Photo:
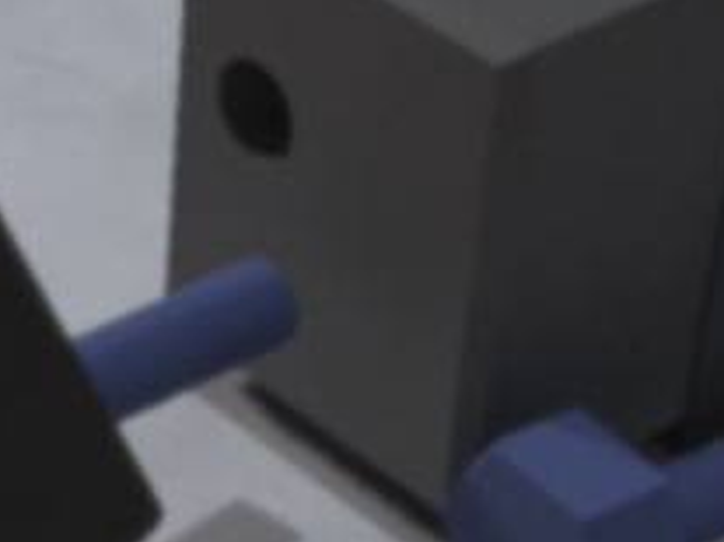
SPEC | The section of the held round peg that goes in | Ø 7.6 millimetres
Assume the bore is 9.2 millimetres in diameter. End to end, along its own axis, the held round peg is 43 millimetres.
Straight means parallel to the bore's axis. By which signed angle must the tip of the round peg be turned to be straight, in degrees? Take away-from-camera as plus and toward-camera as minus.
-8°

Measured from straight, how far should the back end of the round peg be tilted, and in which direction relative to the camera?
8°, away from the camera
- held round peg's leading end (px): (262,304)
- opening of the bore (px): (254,111)
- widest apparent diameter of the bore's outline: 113 px
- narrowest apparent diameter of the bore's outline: 67 px
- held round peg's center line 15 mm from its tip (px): (137,362)
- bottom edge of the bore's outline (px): (277,163)
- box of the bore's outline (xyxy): [217, 57, 293, 165]
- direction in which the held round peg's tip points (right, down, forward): [0.66, -0.35, 0.66]
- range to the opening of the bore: 28.6 cm
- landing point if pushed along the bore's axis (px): (325,274)
